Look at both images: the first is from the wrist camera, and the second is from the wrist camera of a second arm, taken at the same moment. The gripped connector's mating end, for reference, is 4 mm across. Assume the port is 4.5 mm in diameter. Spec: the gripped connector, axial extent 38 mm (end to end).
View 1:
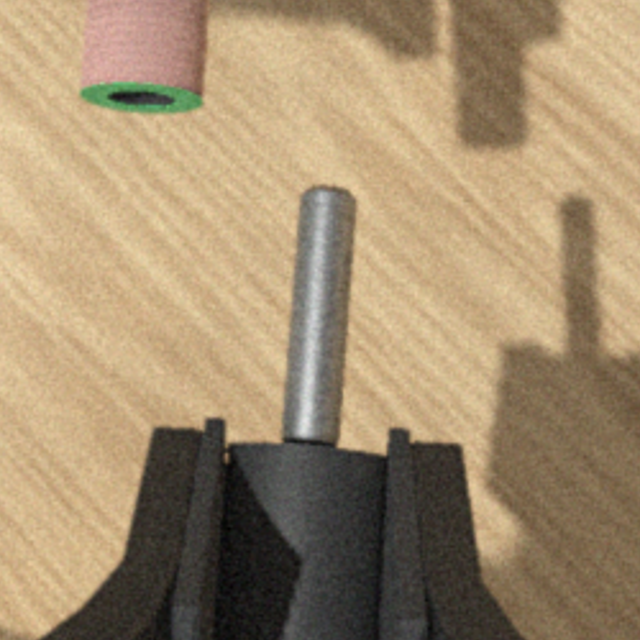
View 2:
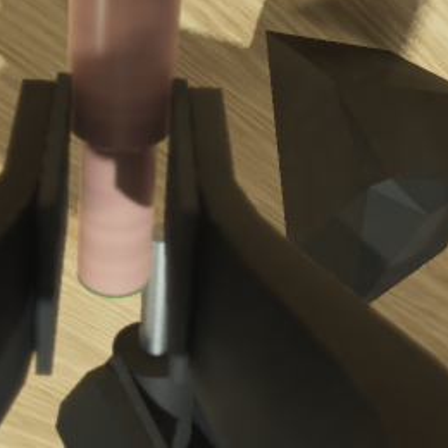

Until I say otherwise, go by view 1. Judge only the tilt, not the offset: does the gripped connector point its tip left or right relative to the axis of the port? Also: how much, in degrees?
right, 2 degrees
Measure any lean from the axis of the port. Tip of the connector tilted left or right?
Right
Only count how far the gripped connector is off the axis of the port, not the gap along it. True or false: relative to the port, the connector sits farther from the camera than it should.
True
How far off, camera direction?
6.9 mm too far from the camera.
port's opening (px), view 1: (141, 98)
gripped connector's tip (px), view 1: (329, 189)
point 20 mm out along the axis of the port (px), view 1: (120, 405)
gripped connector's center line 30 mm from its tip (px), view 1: (294, 635)
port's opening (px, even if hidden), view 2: (113, 272)
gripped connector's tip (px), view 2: (160, 229)
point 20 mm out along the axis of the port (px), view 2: (107, 409)
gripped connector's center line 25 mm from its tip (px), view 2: (151, 391)
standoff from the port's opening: 4.0 mm
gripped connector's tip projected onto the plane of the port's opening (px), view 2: (162, 202)
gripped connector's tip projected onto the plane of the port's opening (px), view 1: (331, 133)
